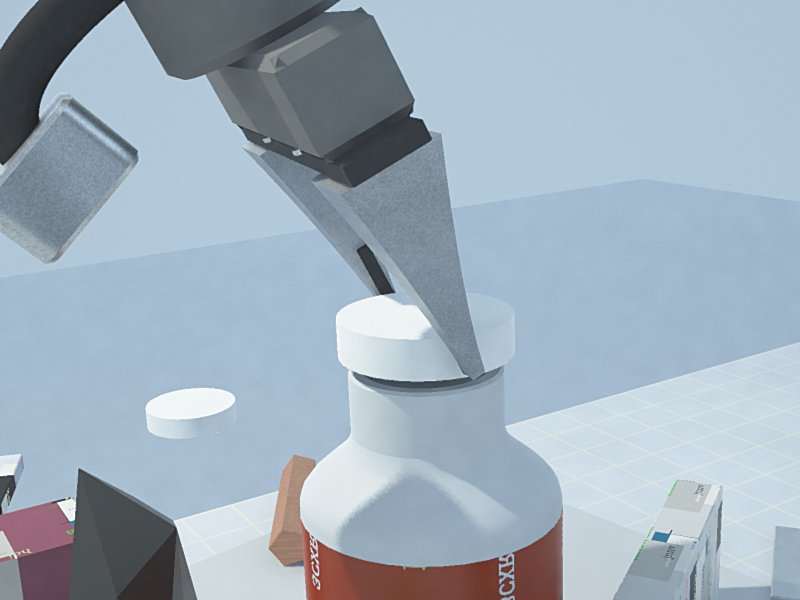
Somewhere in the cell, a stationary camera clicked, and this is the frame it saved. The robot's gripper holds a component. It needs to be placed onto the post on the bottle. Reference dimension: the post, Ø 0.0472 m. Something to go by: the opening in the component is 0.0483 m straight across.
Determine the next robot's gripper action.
It's lined up and straight, so guide it straight on.
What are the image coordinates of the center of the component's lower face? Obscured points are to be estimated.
(426, 352)
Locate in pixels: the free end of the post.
(425, 366)
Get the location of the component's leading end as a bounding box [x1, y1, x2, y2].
[338, 327, 514, 381]
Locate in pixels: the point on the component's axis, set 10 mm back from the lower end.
(425, 320)
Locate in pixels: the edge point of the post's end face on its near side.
(426, 392)
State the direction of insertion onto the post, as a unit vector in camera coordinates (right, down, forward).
[0.04, 0.97, 0.25]
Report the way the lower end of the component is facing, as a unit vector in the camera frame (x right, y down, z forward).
[0.04, 0.97, 0.25]
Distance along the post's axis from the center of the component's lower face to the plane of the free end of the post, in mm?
4.6 mm
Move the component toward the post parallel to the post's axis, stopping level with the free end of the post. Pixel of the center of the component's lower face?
(426, 366)
